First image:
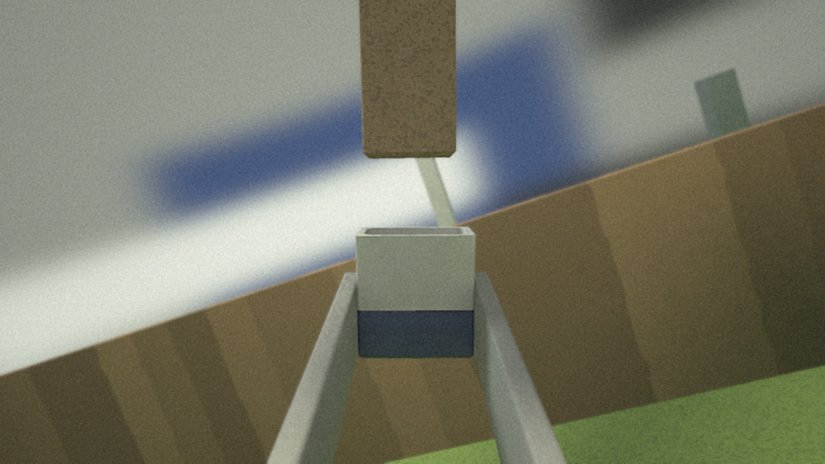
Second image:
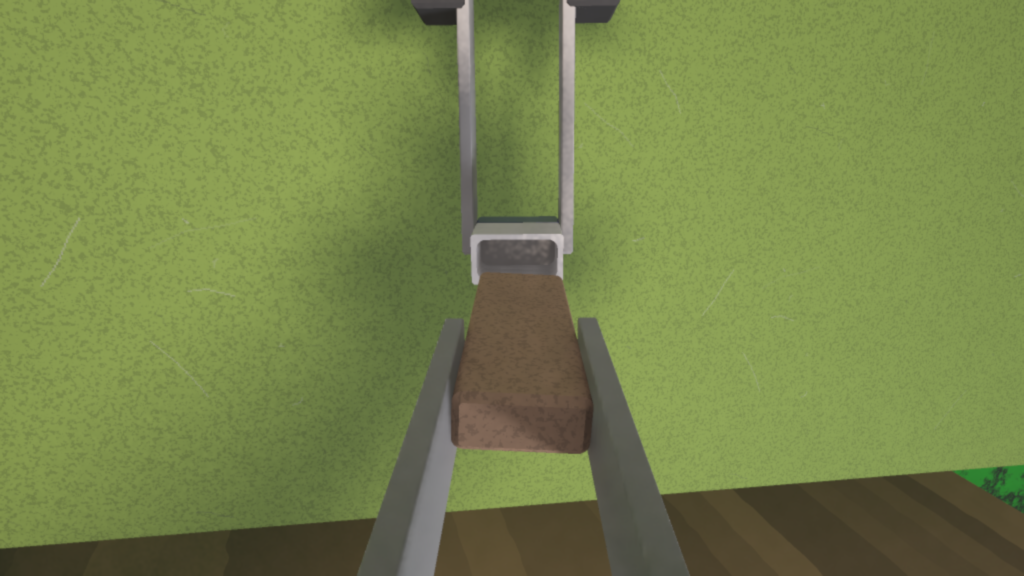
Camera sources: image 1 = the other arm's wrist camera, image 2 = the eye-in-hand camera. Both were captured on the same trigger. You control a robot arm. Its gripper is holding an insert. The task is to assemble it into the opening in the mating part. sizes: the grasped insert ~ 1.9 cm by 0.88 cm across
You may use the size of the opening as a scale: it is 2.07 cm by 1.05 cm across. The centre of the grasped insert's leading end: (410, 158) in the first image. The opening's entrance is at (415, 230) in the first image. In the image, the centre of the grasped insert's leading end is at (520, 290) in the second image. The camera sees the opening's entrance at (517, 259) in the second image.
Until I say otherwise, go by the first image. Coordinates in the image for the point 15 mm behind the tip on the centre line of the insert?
(409, 84)
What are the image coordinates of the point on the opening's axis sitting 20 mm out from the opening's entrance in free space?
(414, 132)
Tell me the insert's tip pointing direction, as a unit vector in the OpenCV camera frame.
[0.01, 0.99, 0.14]
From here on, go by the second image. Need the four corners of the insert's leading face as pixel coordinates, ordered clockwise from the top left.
(484, 275), (557, 278), (555, 305), (484, 302)
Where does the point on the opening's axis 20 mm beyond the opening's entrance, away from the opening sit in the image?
(515, 282)
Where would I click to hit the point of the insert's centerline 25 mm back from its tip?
(520, 330)
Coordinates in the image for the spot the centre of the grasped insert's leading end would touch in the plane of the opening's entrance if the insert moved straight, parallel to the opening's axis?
(520, 272)
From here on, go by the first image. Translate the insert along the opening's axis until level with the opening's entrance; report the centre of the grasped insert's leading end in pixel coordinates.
(410, 228)
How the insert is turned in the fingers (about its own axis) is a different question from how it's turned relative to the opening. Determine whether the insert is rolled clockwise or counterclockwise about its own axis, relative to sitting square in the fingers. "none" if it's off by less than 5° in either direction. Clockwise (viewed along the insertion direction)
none
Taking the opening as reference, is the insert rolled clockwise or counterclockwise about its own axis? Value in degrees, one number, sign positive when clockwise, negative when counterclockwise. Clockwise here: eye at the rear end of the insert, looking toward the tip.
3
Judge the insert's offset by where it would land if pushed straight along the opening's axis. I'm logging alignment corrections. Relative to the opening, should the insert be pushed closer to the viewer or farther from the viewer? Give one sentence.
It should be pushed closer to the viewer.
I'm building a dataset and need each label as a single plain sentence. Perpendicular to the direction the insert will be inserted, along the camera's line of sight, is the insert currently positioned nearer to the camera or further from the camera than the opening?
It is positioned further from the camera.
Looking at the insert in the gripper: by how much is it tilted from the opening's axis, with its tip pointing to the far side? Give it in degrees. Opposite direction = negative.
0
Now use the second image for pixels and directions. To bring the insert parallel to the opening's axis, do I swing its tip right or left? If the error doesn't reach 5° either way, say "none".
none
